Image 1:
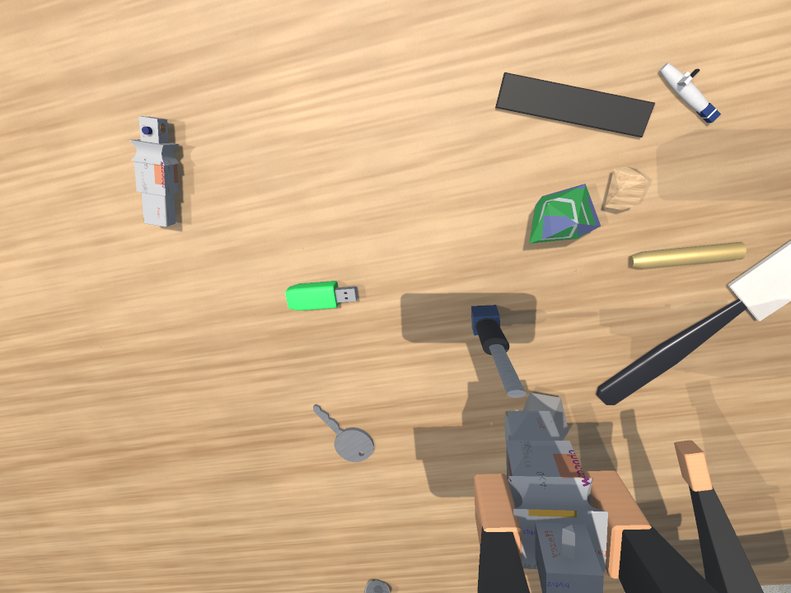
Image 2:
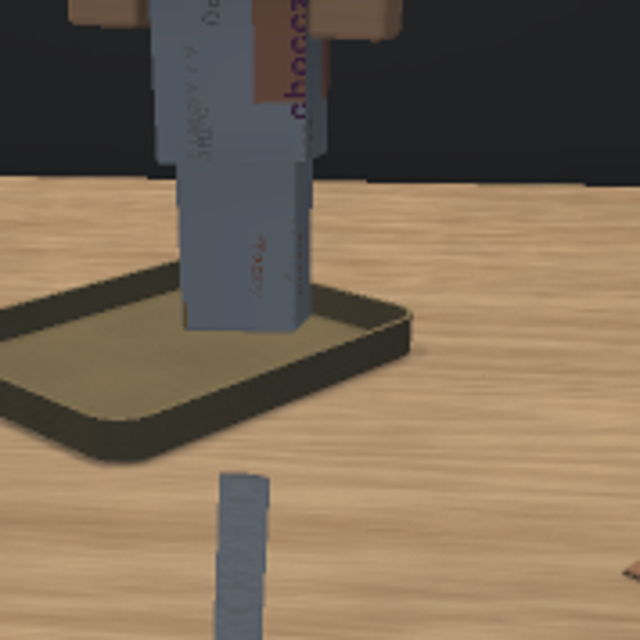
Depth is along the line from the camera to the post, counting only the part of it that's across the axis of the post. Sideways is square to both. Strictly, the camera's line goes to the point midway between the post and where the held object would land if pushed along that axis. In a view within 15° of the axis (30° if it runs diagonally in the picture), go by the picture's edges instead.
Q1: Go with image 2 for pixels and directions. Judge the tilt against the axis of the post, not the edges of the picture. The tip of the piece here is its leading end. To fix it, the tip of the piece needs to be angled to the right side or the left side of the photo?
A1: It needs to be angled to the left side.

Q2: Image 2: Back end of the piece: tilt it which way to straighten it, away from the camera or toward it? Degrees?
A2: Away from the camera, 4.5°

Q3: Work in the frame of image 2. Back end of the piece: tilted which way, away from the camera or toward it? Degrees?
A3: Toward the camera, 4.5°

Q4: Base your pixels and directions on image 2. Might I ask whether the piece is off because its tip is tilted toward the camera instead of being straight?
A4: No

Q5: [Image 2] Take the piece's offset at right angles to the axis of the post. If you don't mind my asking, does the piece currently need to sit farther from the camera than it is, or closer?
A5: farther

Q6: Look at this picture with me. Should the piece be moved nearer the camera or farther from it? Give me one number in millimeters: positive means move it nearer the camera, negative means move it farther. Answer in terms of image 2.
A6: -2.1 mm

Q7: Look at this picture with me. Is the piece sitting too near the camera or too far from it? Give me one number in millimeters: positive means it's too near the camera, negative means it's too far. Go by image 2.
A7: +2.1 mm
